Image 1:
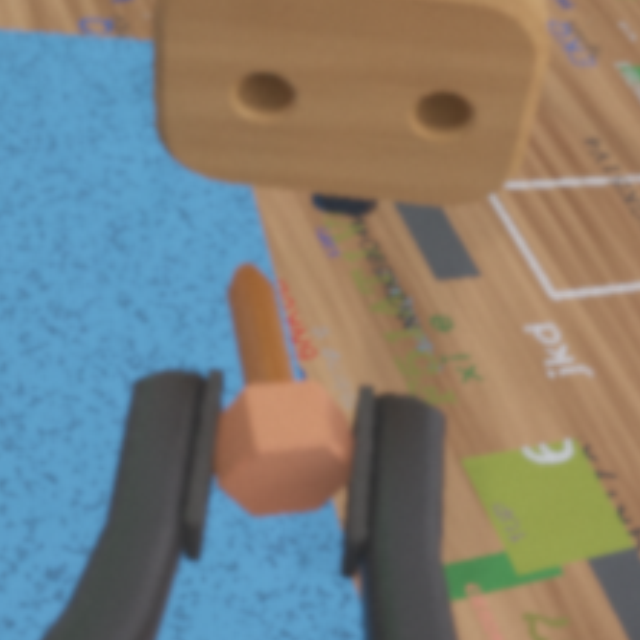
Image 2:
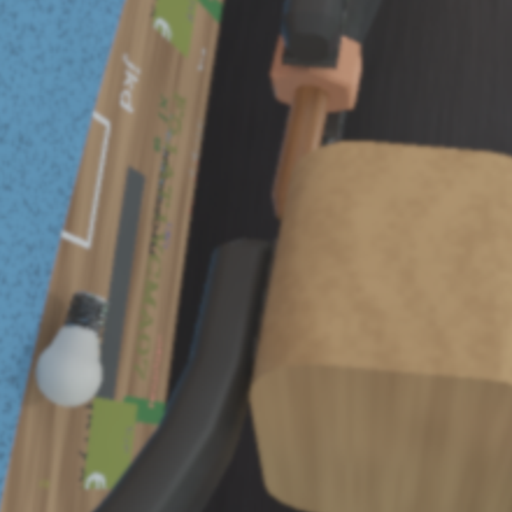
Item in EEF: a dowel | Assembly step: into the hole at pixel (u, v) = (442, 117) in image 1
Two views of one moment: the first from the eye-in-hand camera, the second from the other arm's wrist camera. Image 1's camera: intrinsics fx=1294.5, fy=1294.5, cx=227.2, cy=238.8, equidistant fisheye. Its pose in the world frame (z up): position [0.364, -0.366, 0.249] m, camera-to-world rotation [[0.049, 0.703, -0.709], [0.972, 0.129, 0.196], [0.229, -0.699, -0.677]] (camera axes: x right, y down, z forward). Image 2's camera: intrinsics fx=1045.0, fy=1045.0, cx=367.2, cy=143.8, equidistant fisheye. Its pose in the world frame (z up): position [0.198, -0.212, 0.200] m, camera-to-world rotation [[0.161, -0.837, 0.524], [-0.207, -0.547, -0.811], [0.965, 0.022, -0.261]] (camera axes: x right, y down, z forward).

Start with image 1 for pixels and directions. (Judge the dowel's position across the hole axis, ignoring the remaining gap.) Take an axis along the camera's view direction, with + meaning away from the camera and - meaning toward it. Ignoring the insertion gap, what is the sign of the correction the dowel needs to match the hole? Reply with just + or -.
-

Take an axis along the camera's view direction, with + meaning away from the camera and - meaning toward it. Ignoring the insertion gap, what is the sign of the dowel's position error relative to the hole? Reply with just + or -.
+

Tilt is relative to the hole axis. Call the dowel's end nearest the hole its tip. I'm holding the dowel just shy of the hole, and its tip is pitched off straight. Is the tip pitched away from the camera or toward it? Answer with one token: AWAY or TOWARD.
AWAY

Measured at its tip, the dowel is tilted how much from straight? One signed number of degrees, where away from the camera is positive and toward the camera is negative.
+3°

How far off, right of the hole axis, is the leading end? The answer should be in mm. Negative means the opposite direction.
-19.8

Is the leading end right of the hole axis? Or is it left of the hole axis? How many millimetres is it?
left, 19.8 mm

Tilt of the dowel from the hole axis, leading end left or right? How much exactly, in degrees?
left, 15°

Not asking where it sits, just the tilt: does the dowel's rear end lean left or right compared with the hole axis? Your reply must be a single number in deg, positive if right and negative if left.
15
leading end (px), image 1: (245, 271)
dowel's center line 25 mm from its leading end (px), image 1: (284, 453)
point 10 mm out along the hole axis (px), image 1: (442, 184)
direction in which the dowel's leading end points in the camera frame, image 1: [-0.14, -0.70, 0.70]
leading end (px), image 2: (286, 217)
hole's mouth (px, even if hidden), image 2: (413, 191)
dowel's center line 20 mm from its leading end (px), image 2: (311, 96)
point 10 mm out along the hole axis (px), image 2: (418, 131)
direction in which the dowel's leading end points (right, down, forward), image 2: [-0.16, 0.88, -0.44]
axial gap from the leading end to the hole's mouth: 8.9 mm
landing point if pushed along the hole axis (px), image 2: (276, 268)
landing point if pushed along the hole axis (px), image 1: (254, 213)
